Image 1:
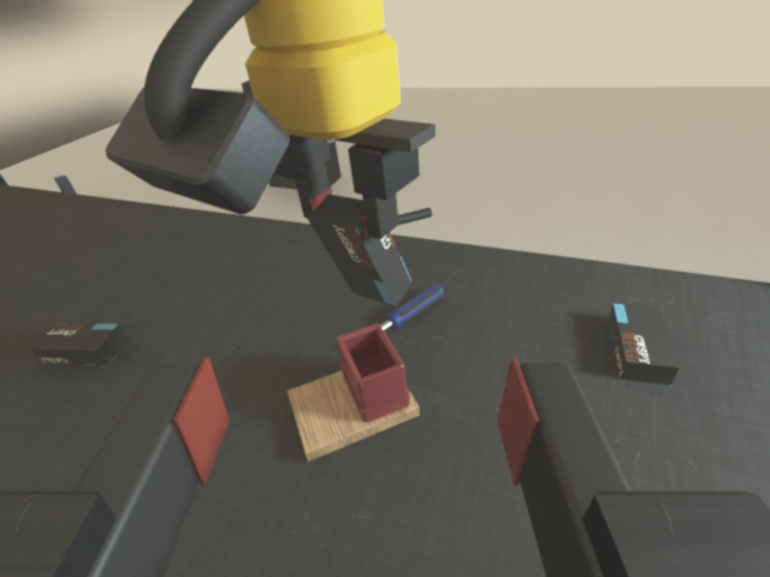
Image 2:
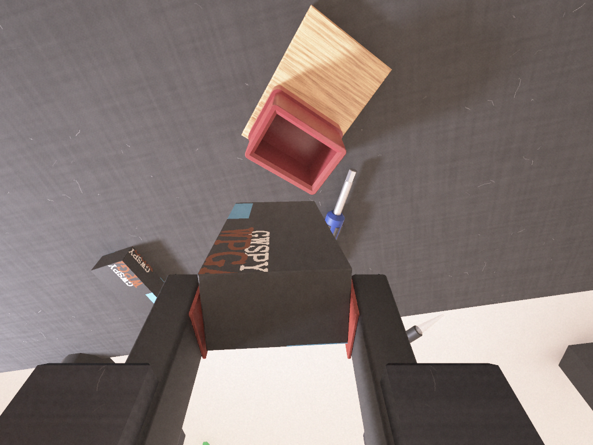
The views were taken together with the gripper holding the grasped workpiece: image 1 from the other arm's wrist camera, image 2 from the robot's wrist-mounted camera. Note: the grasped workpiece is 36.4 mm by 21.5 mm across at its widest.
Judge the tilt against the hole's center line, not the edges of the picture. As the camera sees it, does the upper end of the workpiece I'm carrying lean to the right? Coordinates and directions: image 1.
No
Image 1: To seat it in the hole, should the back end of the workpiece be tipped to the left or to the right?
right
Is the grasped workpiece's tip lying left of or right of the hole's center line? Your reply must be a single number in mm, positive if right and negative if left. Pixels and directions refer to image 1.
16.3
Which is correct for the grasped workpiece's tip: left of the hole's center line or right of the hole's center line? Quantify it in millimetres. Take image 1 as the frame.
Right, 16.3 mm
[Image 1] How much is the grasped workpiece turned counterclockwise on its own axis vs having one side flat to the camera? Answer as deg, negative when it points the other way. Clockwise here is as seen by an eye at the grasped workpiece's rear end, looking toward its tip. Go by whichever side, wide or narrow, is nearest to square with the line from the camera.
35.9
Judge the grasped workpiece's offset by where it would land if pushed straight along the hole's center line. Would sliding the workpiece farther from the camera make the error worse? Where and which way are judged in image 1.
Yes
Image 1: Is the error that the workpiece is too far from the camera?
Yes
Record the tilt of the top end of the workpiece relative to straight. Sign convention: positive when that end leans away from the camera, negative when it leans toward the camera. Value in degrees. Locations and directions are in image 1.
-10.8°
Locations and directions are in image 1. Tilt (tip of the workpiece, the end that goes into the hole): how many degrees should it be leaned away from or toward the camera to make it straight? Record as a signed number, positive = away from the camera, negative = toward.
-10.8°
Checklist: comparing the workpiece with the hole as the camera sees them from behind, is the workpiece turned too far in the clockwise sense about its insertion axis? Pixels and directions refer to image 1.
No
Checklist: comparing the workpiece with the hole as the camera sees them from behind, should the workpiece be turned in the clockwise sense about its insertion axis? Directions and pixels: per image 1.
Yes
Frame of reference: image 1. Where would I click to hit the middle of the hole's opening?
[368, 350]
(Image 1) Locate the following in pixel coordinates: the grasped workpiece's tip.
[382, 288]
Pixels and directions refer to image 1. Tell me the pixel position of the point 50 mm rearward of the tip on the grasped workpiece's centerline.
[355, 237]
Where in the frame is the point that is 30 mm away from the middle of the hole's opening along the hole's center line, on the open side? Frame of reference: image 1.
[363, 320]
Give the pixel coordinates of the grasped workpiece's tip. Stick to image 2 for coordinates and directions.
[275, 223]
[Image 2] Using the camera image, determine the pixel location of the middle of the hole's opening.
[295, 153]
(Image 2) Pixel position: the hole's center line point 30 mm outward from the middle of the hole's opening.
[295, 175]
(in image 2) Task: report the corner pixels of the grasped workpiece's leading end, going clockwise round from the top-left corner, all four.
[235, 202], [314, 200], [313, 243], [239, 245]
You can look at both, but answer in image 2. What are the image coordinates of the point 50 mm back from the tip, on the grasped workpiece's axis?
[276, 270]
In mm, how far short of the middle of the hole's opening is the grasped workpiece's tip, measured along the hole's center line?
53.3 mm
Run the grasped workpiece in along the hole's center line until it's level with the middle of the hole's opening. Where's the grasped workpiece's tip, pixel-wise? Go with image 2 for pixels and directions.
[280, 174]
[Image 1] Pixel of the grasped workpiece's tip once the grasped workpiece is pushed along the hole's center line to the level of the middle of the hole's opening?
[389, 343]
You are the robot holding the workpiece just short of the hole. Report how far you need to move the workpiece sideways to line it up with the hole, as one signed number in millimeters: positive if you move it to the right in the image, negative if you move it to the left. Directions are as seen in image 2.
+8.8 mm
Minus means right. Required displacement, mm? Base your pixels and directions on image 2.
-8.8 mm
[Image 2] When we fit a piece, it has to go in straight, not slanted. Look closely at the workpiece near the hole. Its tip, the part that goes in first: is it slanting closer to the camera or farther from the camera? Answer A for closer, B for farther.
B
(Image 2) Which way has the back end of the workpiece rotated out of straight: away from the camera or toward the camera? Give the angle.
Toward the camera, 17.7°
